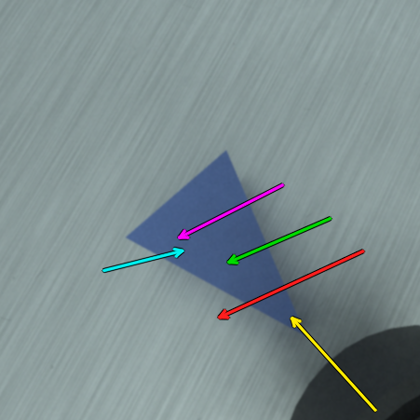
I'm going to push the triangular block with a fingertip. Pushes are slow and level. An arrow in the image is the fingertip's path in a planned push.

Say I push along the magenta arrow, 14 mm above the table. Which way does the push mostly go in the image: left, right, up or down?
left

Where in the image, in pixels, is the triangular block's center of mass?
[225, 245]

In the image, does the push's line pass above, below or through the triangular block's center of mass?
Above it

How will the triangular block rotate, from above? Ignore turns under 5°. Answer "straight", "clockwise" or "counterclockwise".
counterclockwise
